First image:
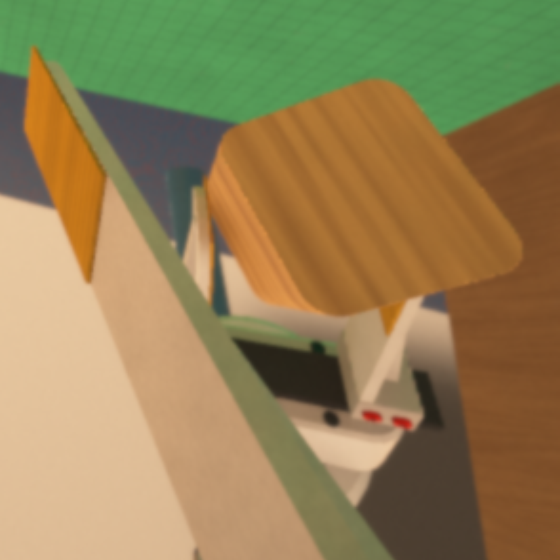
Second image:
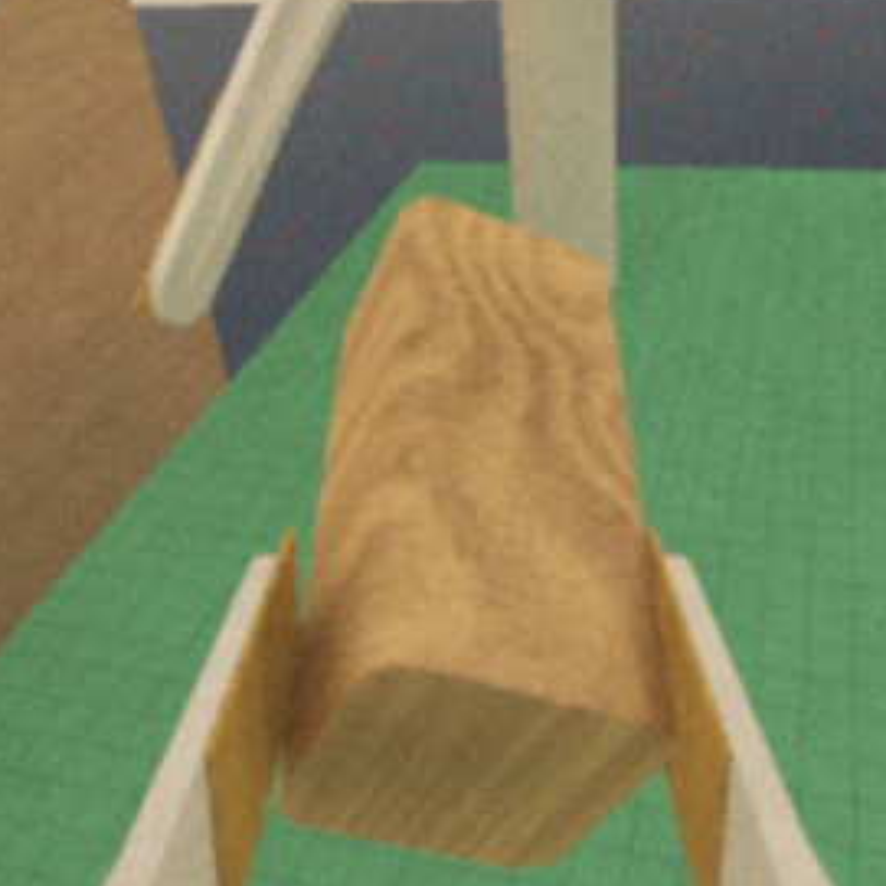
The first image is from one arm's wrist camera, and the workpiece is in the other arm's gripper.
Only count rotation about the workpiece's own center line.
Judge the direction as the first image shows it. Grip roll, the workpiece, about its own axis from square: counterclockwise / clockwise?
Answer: counterclockwise
